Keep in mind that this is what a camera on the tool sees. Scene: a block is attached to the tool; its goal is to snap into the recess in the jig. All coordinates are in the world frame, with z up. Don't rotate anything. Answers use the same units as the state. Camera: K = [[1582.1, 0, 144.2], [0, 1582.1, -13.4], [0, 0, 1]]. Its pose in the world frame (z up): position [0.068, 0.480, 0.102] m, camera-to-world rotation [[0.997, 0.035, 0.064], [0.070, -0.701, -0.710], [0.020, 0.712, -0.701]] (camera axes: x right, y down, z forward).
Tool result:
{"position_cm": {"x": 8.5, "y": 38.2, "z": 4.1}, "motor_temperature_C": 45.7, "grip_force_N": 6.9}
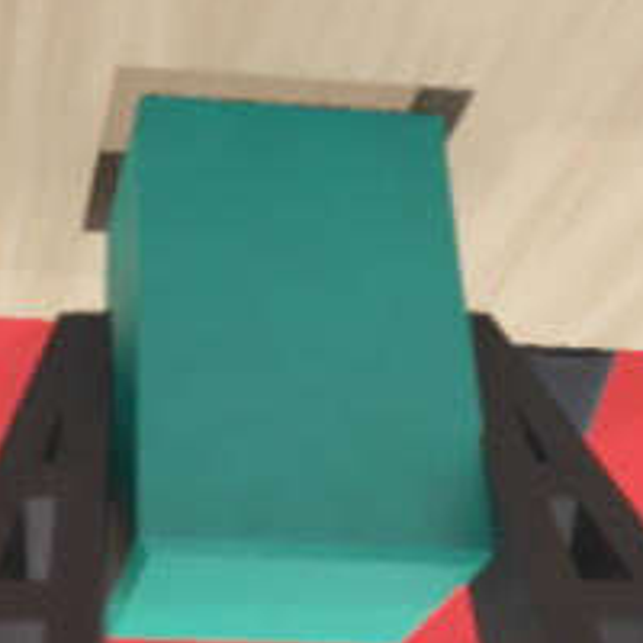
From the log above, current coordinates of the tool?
{"x": 8.5, "y": 38.2, "z": 4.1}
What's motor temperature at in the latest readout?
45.7 C
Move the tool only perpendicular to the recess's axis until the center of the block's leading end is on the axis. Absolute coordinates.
{"x": 8.5, "y": 38.2, "z": 4.1}
